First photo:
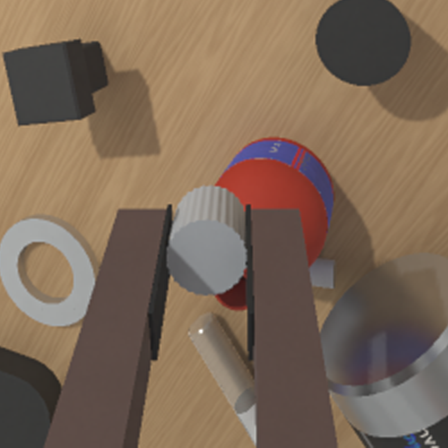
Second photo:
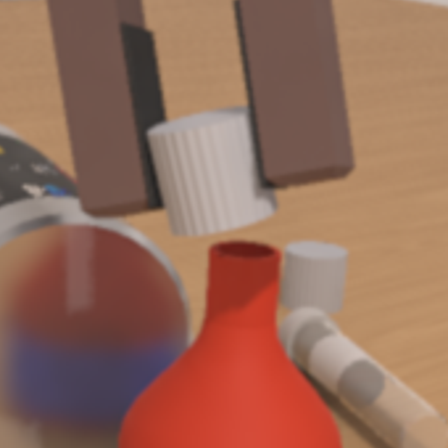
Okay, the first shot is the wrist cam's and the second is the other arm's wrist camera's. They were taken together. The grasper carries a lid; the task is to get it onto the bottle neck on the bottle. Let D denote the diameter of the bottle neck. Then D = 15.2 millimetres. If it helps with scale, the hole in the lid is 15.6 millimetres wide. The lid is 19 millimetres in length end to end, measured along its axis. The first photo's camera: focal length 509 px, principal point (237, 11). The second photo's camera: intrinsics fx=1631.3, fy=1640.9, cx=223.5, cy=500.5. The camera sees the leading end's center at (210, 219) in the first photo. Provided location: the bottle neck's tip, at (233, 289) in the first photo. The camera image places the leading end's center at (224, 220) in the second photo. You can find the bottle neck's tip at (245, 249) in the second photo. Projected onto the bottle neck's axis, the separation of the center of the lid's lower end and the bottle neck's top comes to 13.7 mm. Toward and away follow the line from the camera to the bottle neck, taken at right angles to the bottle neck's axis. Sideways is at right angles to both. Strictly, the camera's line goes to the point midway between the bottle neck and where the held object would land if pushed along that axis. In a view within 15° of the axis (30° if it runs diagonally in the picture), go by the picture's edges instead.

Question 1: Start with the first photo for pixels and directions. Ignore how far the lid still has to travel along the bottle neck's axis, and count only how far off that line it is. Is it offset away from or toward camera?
Toward

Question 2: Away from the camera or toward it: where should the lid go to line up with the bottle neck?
Away from it

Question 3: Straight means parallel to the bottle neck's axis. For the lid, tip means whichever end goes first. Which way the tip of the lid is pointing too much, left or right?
It points too much to the left.

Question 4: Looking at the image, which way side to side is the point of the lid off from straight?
Left

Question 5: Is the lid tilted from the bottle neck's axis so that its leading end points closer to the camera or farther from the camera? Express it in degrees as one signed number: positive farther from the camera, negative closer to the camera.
8
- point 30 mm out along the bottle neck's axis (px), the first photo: (199, 362)
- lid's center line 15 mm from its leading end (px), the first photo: (207, 249)
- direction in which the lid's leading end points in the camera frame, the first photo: [0.00, -0.12, 0.99]
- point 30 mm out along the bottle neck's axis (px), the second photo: (256, 102)
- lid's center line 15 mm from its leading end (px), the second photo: (206, 139)
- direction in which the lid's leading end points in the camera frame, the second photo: [0.22, 0.91, 0.34]
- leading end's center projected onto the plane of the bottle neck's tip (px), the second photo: (219, 291)
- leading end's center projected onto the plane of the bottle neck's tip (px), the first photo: (225, 196)
